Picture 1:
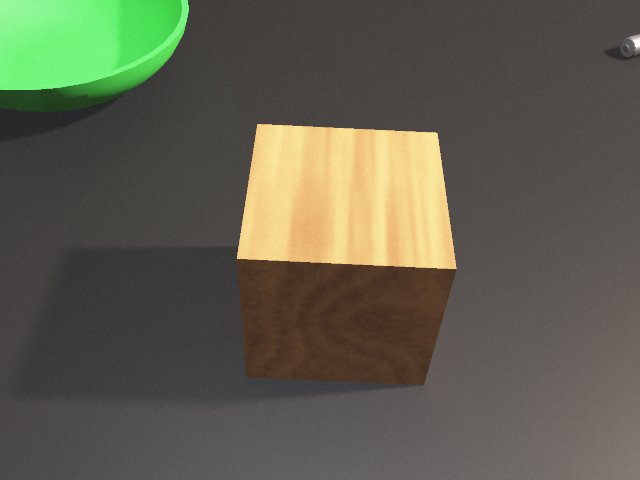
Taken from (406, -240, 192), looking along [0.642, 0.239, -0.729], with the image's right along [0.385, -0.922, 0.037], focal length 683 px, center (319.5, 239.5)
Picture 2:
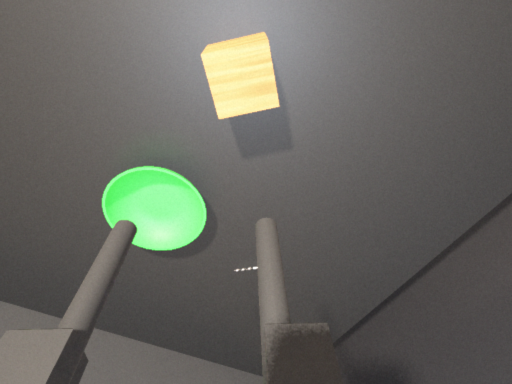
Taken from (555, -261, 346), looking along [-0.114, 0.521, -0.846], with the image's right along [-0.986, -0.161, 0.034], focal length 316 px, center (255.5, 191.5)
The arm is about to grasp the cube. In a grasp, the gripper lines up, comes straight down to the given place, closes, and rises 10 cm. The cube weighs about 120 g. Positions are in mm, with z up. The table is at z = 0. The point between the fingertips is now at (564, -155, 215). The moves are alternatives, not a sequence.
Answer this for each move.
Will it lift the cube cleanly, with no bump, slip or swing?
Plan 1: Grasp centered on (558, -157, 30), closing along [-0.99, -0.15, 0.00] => No.
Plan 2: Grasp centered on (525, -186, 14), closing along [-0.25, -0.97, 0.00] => No.
